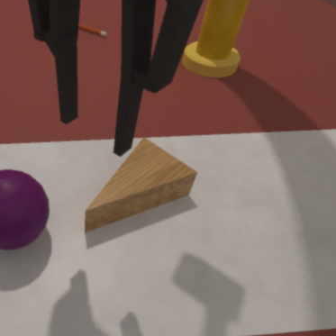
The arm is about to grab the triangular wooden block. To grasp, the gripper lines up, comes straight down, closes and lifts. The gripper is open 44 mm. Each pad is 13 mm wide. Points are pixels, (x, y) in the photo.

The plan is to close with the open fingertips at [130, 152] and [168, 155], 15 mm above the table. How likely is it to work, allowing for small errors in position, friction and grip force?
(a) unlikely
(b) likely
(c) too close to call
c
